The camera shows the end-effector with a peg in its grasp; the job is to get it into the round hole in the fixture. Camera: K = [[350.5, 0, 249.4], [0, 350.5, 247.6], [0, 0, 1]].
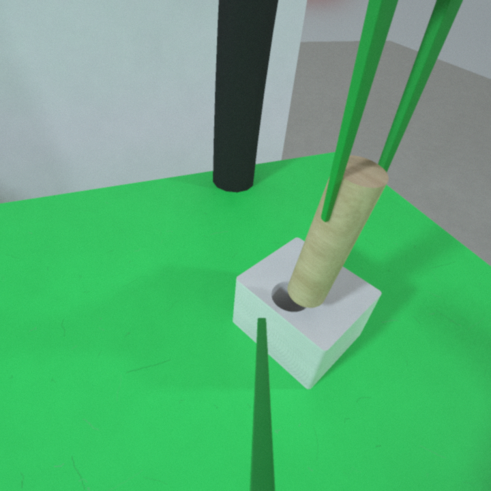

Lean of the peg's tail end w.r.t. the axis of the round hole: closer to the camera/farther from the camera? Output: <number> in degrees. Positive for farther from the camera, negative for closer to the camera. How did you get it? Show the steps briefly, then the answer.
Leading end at (306, 291)
50 mm back along its center line: (326, 246)
If it were straight, that would be at (321, 242)
The difference has a component of 2.1 px closer to the camera
At about 0.95 px/mm, that's 2.1 / 0.95 = 2.2 mm
Its tail end leans asin(2.2 / 50) = 3° that way, so its leading end points farther from the camera
Answer: -3

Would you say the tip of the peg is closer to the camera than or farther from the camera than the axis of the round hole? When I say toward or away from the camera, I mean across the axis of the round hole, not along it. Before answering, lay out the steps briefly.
Leading end at (306, 291), round hole at (290, 296)
Gap along the axis ≈ 15.8 mm
Pushed straight in, it lands at (302, 304)
Its miss has a component of 4.6 px closer to the camera
Scale that way ≈ 0.94 px/mm
Offset = 4.6 / 0.94 = 4.9 mm
Answer: Closer

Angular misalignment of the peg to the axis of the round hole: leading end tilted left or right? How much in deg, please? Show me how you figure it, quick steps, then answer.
Leading end at (306, 291)
50 mm back along its center line: (326, 246)
If it were straight, that would be at (321, 242)
The difference has a component of 6.7 px right
At about 1.53 px/mm, that's 6.7 / 1.53 = 4.4 mm
Its tail end leans asin(4.4 / 50) = 5° that way, so its leading end points left
Answer: Left, 5°

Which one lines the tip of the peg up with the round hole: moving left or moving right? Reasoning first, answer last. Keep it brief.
Leading end at (306, 291), round hole at (290, 296)
Gap along the axis ≈ 15.8 mm
Pushed straight in, it lands at (302, 304)
Its miss has a component of 13.6 px right
Scale that way ≈ 1.26 px/mm
Offset = 13.6 / 1.26 = 10.8 mm
Answer: Left
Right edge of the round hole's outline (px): (310, 301)
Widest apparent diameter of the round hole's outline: 40 px
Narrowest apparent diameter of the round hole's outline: 30 px
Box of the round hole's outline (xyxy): [271, 281, 310, 312]
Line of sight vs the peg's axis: 41°
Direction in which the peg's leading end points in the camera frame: [-0.16, 0.68, 0.71]
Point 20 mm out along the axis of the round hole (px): (295, 279)
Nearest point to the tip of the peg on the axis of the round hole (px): (294, 283)
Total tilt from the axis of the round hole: 6°
